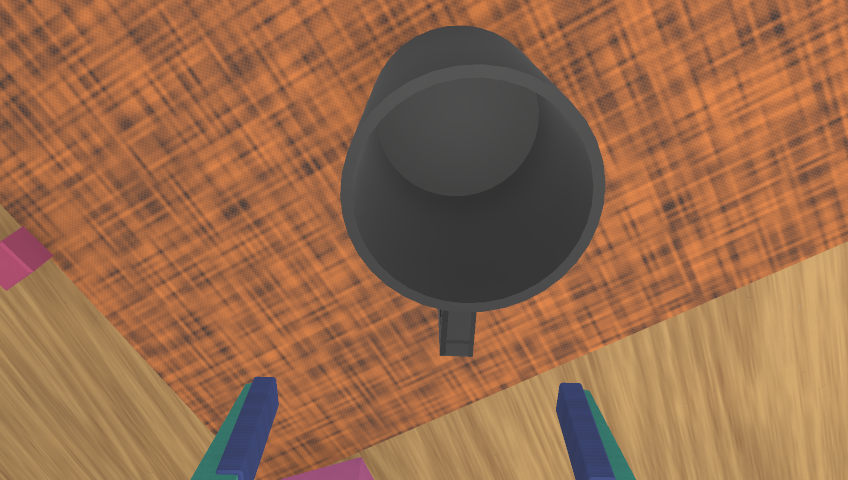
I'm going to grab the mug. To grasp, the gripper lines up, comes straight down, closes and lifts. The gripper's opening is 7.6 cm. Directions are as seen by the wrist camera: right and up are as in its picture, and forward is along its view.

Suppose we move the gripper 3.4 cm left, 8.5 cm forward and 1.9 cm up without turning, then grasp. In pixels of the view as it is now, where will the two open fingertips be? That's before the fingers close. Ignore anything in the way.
(245, 292) and (429, 296)

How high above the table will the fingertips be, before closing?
4.9 cm

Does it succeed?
No.

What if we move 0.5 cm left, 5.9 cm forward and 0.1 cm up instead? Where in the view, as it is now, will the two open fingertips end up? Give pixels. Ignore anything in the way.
(302, 349) and (508, 353)

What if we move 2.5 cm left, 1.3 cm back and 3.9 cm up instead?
(163, 249) and (467, 255)
